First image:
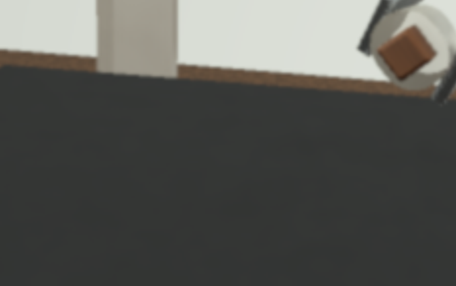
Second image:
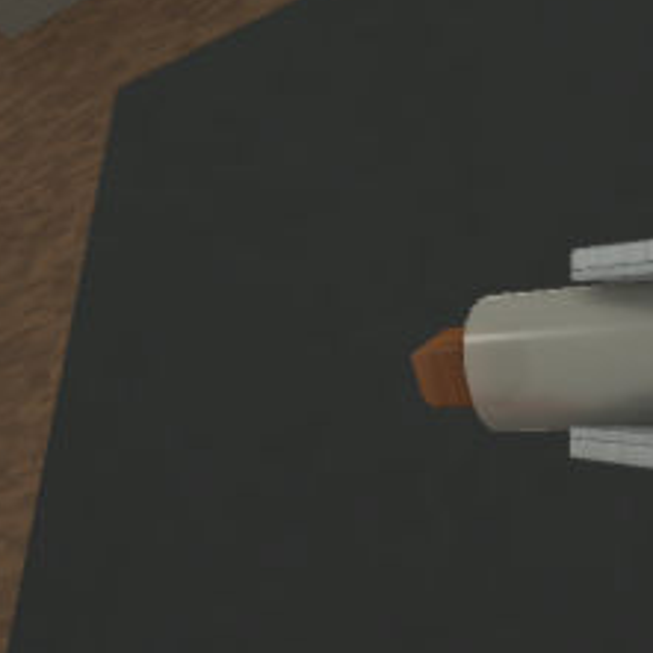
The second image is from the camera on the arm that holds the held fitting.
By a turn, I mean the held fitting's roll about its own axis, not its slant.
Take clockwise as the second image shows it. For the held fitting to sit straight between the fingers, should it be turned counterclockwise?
no
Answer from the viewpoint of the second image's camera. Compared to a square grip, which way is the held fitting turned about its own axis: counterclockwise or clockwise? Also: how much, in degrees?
counterclockwise, 22°
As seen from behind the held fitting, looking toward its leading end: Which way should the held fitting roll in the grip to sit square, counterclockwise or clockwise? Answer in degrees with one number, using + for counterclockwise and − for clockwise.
-22
